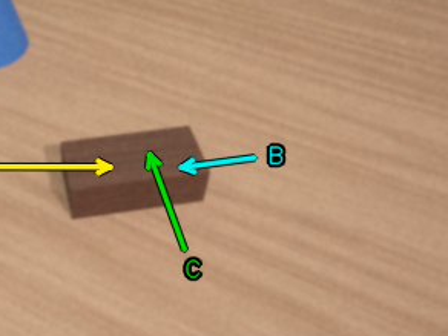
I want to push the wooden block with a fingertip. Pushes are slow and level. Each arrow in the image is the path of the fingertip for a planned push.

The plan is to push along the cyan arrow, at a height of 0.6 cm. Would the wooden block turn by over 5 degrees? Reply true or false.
false
